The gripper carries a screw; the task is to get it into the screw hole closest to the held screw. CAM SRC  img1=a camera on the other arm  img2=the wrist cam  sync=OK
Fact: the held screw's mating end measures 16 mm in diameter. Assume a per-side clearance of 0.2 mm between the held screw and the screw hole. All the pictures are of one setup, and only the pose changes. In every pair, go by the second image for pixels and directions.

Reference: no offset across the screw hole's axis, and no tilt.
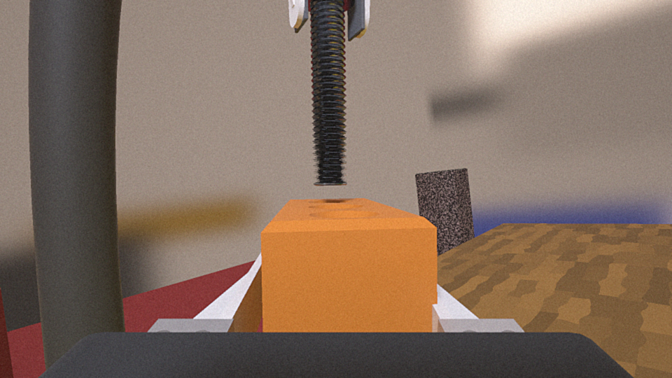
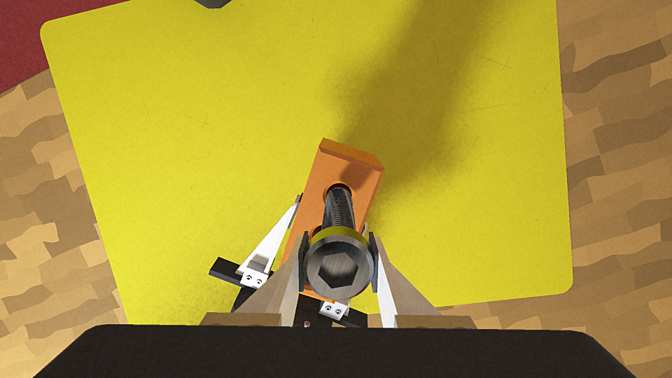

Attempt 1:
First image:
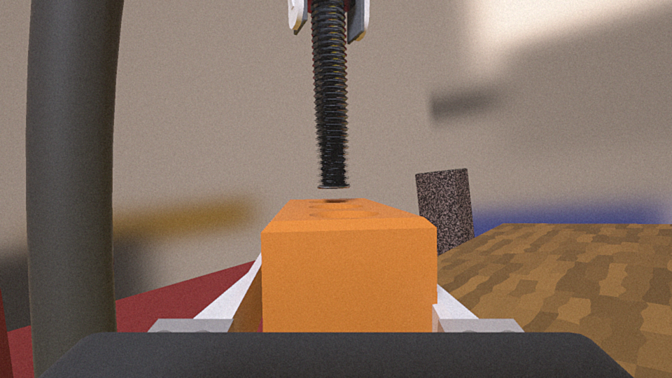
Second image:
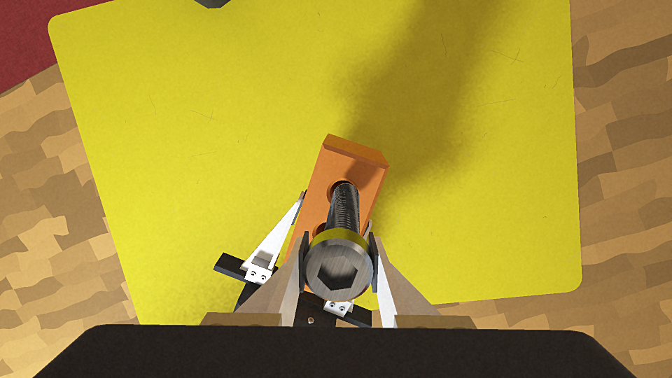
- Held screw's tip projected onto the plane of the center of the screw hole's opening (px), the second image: (346, 192)

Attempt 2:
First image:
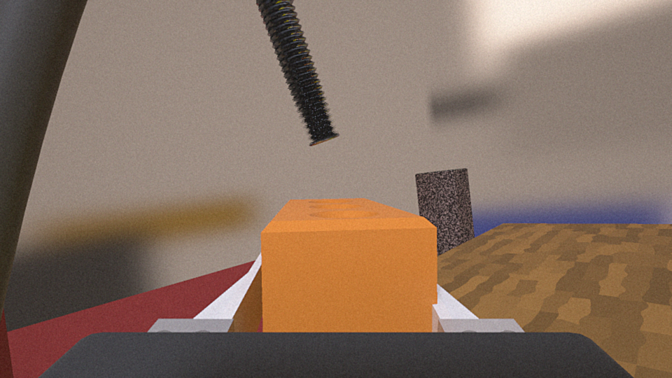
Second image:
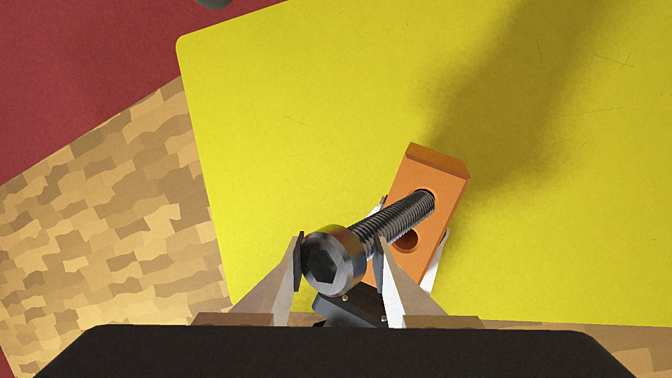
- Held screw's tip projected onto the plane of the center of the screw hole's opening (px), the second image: (423, 191)
